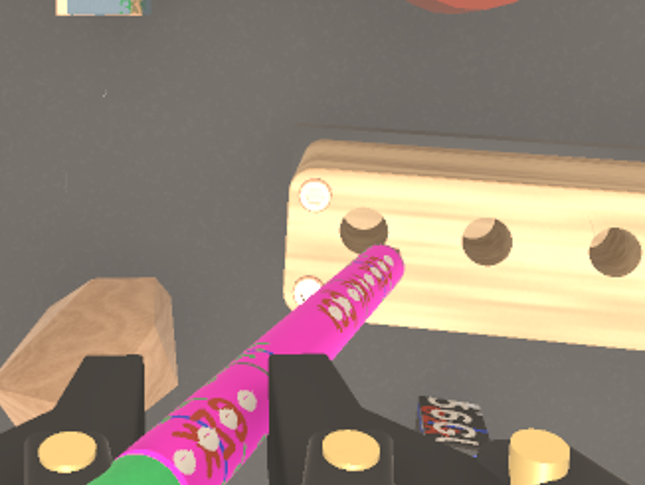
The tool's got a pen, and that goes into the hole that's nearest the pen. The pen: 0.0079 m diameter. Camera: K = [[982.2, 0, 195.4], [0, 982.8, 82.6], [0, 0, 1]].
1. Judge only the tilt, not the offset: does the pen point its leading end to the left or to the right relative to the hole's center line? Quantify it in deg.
right, 12 degrees
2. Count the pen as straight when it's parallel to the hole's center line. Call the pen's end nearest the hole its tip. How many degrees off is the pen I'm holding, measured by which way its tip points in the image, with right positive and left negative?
12°
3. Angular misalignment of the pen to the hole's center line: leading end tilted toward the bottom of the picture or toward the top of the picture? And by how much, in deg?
down, 2 degrees
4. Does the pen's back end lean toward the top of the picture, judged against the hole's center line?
yes
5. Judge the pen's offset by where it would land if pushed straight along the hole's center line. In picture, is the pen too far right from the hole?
Yes
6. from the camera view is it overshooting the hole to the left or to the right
to the right
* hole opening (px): (363, 231)
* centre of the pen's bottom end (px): (397, 250)
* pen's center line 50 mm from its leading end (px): (336, 310)
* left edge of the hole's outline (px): (339, 230)
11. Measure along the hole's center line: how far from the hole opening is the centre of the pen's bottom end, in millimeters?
Hard to tell when looking along the axis: about 0 to 21 mm. A side view would help.
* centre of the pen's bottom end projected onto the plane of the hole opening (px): (395, 235)
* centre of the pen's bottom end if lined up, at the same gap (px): (364, 245)
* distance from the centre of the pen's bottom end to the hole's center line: 6.4 mm
